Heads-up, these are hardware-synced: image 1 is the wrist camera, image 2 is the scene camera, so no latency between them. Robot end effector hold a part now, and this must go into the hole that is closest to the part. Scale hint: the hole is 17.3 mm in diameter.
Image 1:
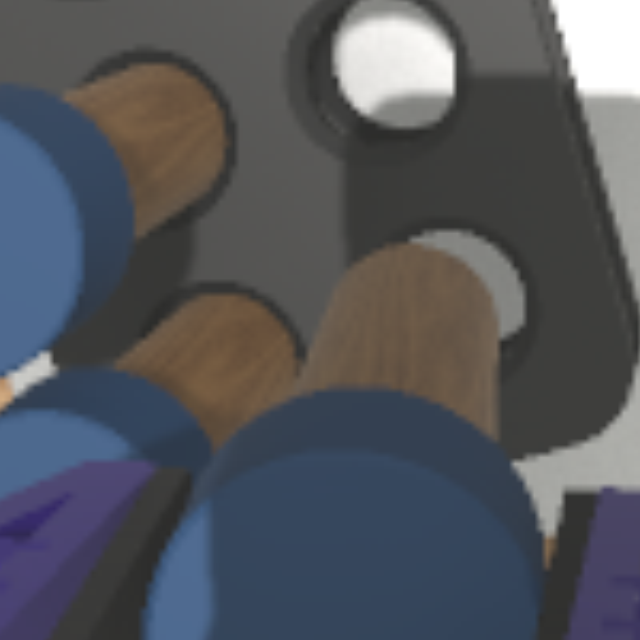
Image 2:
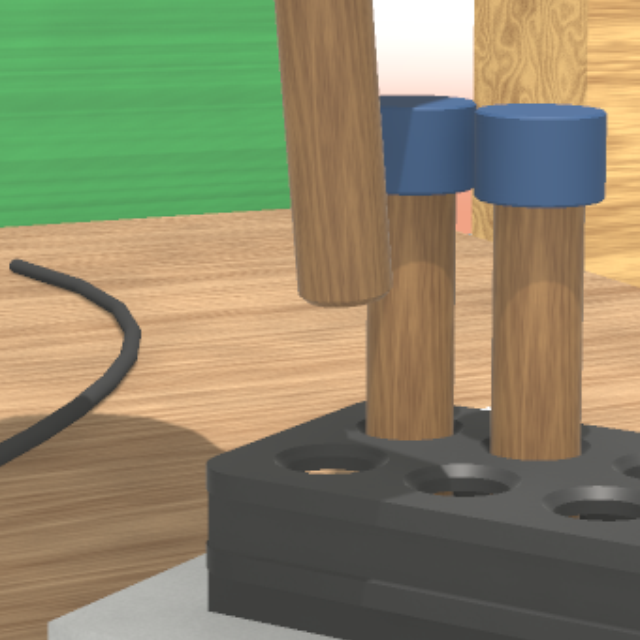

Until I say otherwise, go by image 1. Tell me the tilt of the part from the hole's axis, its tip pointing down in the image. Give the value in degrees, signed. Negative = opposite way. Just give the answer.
1
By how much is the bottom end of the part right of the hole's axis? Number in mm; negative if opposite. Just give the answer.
1.2
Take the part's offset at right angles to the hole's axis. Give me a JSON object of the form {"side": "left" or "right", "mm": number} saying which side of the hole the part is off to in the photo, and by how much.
{"side": "right", "mm": 1.2}
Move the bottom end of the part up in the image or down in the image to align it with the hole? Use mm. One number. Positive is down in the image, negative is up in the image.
5.1
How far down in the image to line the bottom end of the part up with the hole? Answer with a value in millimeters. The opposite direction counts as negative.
5.1
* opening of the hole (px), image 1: x=446, y=309
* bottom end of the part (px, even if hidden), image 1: x=412, y=326
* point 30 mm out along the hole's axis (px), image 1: x=403, y=374
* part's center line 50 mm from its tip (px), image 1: x=382, y=466
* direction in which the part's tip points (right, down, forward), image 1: [-0.10, -0.22, 0.97]
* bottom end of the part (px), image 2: x=346, y=296
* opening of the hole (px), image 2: x=331, y=458
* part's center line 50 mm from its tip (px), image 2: x=324, y=19
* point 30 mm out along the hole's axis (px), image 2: x=332, y=296
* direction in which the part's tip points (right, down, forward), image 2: [0.06, 0.98, 0.21]
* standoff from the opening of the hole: 30.9 mm
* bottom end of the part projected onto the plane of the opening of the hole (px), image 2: x=345, y=465
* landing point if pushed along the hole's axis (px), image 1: x=456, y=264
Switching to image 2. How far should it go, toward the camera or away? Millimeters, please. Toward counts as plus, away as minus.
-4.6 mm
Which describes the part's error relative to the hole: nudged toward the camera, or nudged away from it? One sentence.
It's nudged toward the camera.
